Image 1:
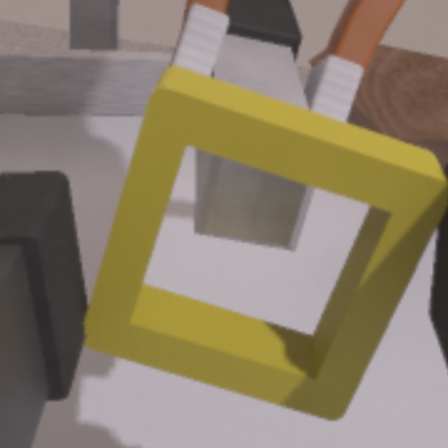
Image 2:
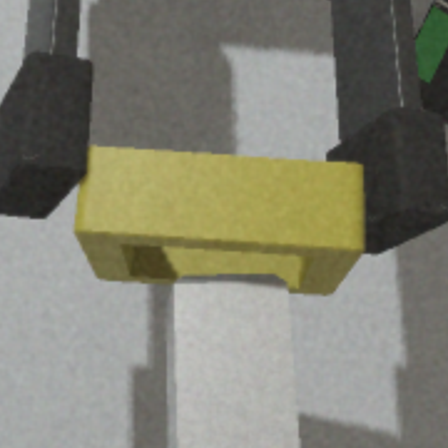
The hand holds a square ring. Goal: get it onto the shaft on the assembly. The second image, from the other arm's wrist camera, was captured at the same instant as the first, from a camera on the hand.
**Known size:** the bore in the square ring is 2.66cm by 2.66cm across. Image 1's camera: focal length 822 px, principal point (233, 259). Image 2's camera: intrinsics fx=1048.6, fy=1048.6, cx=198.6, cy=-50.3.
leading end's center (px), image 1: (257, 233)
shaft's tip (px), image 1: (257, 202)
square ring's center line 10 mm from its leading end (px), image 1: (255, 264)
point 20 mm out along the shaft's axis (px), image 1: (266, 277)
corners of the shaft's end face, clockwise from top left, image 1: (224, 154), (311, 171), (289, 246), (205, 231)
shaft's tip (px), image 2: (223, 284)
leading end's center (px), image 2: (215, 267)
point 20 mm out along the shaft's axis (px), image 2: (217, 149)
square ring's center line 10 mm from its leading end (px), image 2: (219, 199)
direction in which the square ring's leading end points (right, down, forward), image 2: [-0.07, 0.89, -0.45]
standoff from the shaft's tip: 3 mm
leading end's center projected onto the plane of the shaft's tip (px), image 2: (216, 289)
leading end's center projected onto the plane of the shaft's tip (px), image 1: (256, 222)
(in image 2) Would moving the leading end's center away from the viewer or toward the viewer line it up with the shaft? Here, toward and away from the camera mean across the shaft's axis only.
toward
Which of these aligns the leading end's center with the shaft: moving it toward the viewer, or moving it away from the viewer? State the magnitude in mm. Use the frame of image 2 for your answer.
toward, 3 mm
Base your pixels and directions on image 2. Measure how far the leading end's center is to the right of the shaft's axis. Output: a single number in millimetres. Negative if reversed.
-1
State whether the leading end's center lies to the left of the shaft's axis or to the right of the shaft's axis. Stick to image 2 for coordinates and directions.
left
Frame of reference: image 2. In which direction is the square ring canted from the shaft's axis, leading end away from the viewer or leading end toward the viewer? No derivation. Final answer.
away
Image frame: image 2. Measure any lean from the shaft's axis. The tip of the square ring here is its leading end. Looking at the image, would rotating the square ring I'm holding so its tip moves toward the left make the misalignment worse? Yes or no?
Yes
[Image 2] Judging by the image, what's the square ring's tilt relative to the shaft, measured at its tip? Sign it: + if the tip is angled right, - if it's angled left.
-6°
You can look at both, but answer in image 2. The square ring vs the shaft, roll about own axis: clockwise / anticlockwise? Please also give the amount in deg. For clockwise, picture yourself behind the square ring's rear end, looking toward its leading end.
clockwise, 6°
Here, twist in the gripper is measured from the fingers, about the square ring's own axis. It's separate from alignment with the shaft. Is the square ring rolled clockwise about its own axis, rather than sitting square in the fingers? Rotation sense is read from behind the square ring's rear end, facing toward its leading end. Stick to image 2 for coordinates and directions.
yes
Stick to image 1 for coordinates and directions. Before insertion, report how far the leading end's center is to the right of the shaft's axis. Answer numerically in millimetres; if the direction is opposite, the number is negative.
-1
